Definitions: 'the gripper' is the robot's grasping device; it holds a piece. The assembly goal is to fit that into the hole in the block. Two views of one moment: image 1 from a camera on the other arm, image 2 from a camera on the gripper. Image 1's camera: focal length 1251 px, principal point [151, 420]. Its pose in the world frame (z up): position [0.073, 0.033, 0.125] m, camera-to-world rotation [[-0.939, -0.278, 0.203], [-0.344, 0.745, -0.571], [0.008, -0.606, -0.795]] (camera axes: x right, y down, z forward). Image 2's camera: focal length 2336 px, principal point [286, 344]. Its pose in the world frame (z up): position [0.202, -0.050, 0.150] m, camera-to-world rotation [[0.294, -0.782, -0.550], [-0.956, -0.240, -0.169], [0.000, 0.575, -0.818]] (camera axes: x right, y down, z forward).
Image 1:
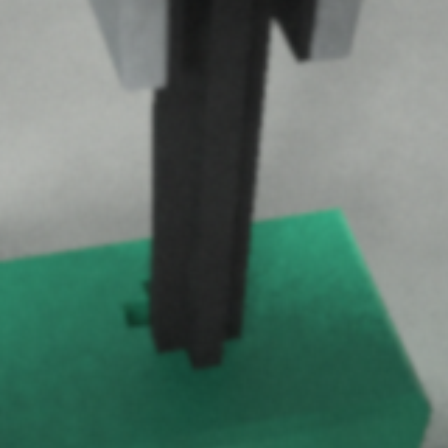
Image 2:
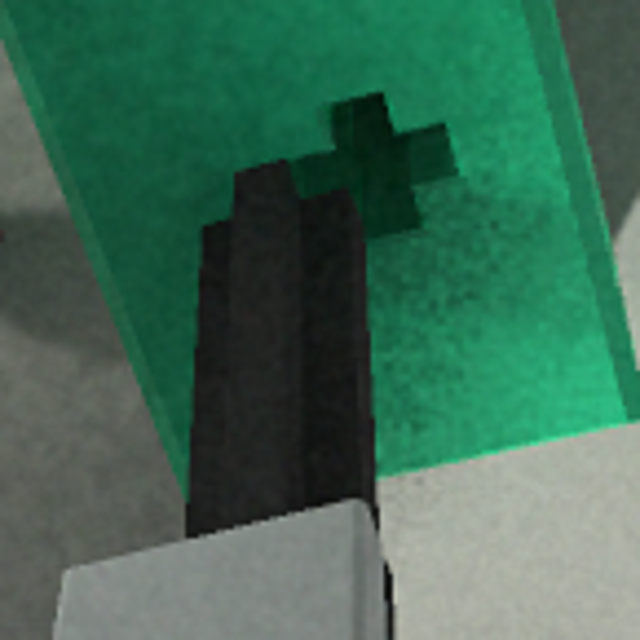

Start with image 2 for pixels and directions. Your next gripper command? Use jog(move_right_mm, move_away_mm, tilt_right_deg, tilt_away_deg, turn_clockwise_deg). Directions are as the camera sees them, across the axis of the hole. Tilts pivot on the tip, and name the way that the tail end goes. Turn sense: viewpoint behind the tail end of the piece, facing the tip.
jog(7.4, -3.8, 0, 0, 2)
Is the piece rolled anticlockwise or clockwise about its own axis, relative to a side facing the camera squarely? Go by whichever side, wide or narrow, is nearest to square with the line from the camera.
anticlockwise
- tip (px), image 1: [195, 335]
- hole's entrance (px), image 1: [169, 306]
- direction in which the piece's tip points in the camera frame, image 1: [-0.01, 0.61, 0.80]
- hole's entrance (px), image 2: [373, 171]
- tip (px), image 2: [283, 227]
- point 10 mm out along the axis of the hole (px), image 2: [377, 239]
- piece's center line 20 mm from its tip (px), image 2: [282, 374]
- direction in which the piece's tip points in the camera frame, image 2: [0.00, -0.58, 0.82]
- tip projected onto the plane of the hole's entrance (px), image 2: [283, 214]
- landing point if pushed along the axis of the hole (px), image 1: [194, 345]
